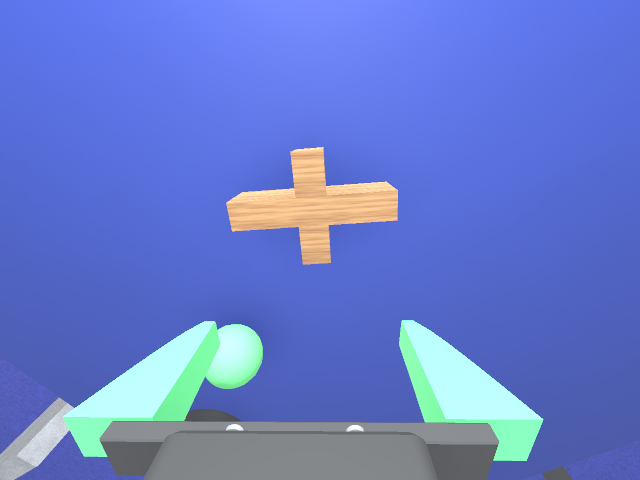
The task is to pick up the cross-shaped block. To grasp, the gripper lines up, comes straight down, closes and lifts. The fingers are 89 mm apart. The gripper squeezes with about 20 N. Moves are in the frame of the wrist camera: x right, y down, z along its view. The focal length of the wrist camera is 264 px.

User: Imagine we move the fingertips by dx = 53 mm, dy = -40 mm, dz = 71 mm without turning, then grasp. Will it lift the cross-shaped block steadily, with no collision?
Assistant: No
